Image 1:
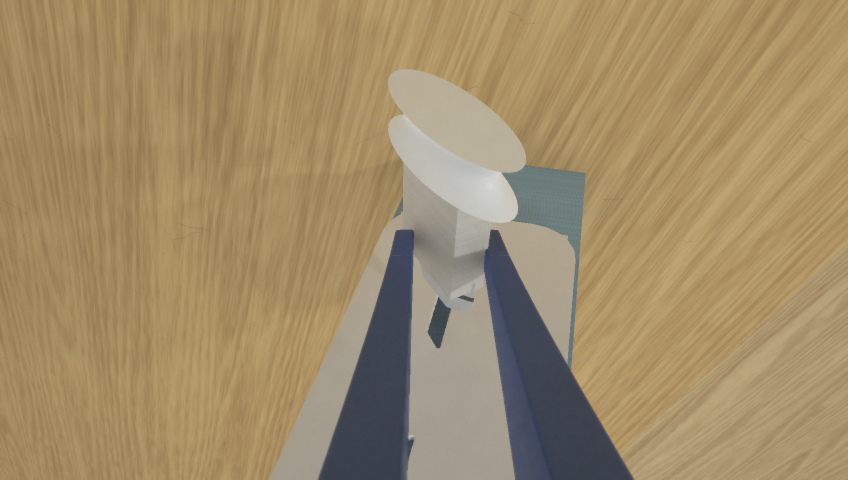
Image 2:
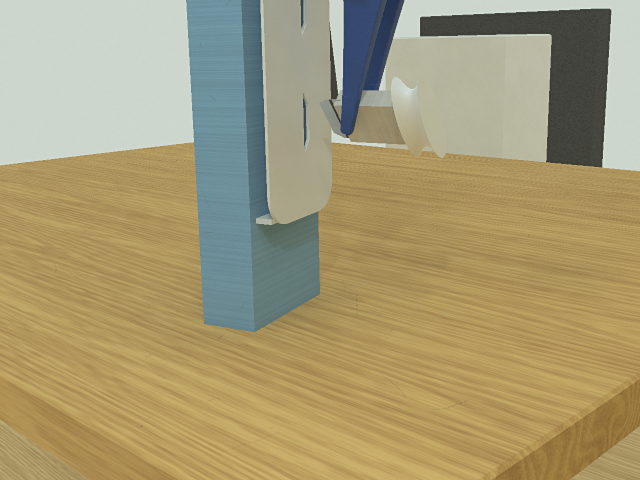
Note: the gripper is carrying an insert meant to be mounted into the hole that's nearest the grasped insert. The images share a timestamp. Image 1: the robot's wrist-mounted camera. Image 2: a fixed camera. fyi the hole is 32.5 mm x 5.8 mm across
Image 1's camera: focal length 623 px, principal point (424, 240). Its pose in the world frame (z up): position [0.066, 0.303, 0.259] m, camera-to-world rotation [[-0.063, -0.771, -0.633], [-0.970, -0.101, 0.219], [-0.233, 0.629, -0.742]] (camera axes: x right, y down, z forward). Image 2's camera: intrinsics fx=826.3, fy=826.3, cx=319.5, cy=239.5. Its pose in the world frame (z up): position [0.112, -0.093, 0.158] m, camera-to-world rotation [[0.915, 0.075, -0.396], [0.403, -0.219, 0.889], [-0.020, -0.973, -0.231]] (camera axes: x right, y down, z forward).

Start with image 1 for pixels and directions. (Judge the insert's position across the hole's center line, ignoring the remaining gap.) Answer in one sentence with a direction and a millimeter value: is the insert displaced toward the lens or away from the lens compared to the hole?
It is displaced 3.7 mm toward the lens.
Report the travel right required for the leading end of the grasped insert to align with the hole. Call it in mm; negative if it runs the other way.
1.0
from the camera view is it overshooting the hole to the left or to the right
to the left
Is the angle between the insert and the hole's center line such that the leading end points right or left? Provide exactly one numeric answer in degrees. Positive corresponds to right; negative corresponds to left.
-2
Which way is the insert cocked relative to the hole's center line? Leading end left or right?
Left
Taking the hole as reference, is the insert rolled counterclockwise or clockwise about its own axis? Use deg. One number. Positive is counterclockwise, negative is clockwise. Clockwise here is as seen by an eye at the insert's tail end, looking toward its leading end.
43
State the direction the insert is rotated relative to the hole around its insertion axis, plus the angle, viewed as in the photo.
counterclockwise, 43°
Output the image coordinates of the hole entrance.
(441, 310)
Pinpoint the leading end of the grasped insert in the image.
(439, 289)
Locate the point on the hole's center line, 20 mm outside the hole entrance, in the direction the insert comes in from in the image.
(442, 267)
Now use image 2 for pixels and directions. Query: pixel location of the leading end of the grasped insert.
(327, 115)
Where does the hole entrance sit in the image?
(306, 122)
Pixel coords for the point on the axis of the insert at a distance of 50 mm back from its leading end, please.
(409, 118)
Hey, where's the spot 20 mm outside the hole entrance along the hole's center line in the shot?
(337, 122)
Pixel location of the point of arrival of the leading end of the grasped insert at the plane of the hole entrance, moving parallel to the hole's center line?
(306, 115)
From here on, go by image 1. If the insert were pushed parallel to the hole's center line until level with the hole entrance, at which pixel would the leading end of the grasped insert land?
(438, 318)
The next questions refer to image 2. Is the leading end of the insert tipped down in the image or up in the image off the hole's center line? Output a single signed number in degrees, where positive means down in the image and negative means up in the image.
0
